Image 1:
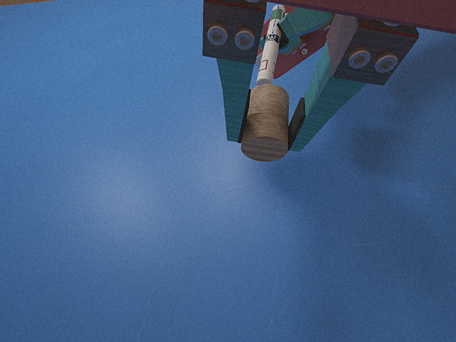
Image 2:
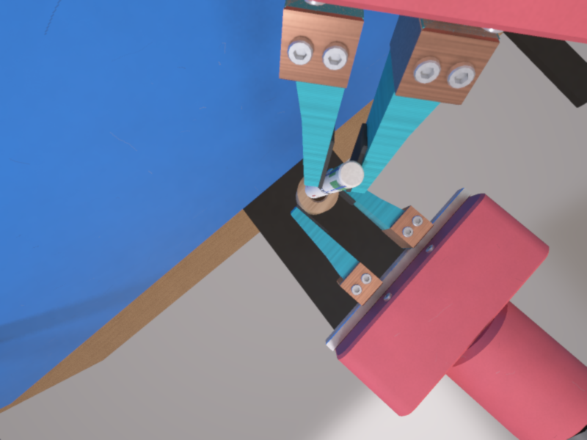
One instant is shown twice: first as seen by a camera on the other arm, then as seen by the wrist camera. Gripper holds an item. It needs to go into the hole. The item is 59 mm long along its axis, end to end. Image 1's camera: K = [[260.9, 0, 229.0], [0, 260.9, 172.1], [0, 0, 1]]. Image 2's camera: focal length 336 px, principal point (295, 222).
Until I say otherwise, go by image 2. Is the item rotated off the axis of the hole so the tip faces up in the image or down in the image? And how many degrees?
up, 1.4°

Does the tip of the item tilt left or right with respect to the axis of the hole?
left
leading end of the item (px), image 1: (263, 84)
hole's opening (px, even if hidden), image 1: (267, 99)
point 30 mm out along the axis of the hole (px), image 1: (271, 60)
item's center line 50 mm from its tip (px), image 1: (276, 20)
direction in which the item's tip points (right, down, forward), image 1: [-0.21, 0.92, -0.34]
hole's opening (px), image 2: (318, 191)
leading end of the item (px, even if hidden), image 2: (313, 189)
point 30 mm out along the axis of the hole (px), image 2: (324, 184)
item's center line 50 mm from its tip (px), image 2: (343, 177)
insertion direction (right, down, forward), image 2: [-0.02, 0.01, 1.00]
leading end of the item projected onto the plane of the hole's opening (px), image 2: (311, 192)
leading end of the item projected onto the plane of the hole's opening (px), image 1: (262, 102)
